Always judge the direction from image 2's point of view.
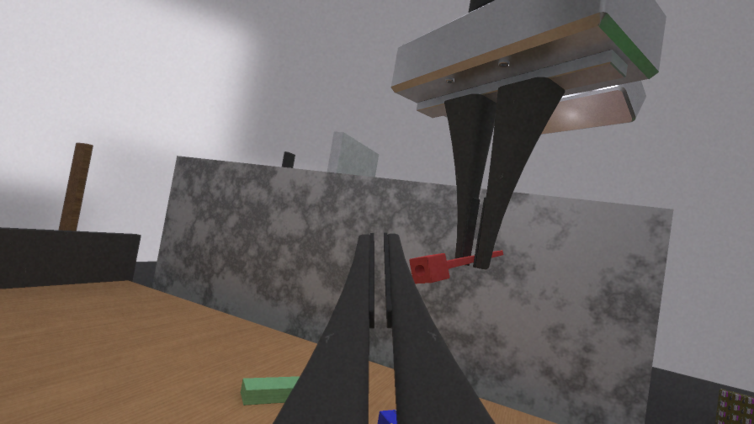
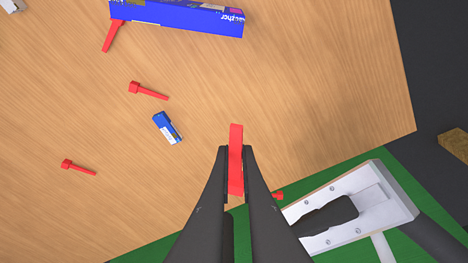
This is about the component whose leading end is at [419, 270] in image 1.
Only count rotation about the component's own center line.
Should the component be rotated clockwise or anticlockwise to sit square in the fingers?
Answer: Anticlockwise

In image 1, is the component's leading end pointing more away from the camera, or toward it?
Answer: Toward

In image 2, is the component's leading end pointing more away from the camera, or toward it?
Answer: Away
